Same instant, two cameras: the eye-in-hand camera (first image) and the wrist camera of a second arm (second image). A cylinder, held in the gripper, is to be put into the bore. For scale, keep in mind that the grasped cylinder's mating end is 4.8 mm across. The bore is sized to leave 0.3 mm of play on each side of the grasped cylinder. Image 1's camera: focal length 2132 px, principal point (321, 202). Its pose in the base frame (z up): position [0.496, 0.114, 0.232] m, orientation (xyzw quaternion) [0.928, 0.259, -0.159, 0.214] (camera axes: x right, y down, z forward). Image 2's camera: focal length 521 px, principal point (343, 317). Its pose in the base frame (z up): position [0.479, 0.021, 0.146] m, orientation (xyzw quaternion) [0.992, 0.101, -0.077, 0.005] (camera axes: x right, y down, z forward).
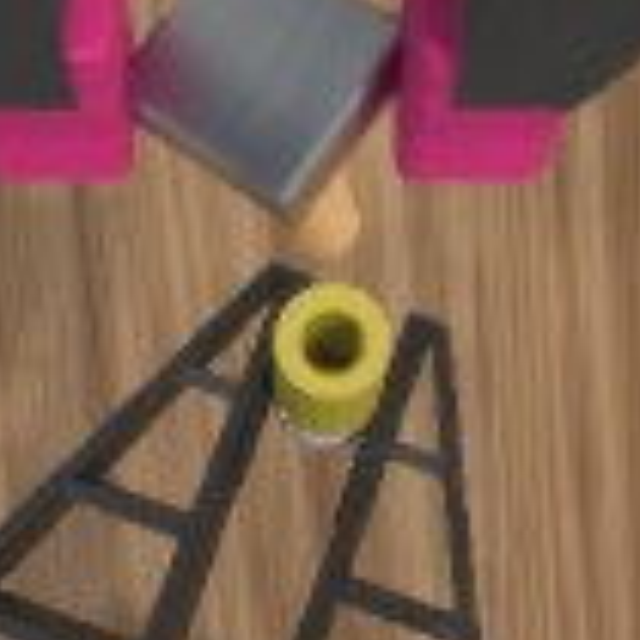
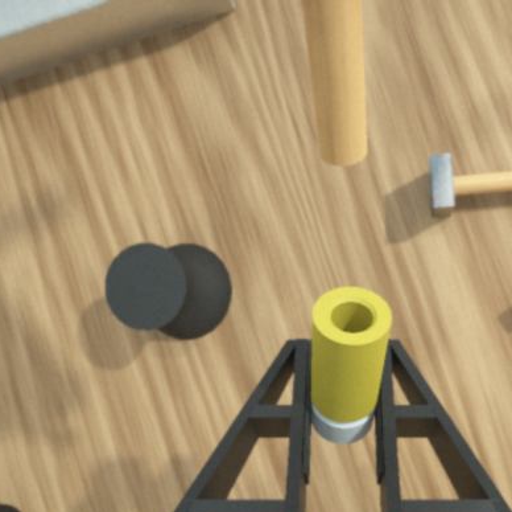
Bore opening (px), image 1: (332, 340)
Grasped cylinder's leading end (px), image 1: (327, 225)
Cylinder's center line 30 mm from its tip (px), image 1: (271, 87)
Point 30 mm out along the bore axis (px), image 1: (342, 237)
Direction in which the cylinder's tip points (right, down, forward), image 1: [0.12, 0.29, 0.95]
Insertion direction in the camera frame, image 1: [-0.02, 0.30, 0.95]
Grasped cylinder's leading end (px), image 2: (343, 152)
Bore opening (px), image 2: (352, 314)
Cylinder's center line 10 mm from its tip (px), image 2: (334, 47)
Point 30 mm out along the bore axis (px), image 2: (377, 56)
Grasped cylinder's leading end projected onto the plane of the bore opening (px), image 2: (334, 293)
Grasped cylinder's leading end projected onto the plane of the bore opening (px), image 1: (322, 293)
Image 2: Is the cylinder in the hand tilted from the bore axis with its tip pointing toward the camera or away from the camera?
Away
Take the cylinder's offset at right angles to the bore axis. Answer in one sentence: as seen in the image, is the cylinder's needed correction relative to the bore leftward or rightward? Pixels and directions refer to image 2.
Its needed correction is rightward.
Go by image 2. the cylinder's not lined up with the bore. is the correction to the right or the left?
to the right
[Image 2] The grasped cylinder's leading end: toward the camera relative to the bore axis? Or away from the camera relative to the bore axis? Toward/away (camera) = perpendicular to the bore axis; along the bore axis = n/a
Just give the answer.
Away
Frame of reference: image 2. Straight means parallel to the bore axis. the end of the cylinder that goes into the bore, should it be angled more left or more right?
left
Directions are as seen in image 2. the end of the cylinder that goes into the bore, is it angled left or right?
right
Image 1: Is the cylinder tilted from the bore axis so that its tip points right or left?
Right
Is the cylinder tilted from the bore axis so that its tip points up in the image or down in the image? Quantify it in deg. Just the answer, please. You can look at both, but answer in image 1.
0°
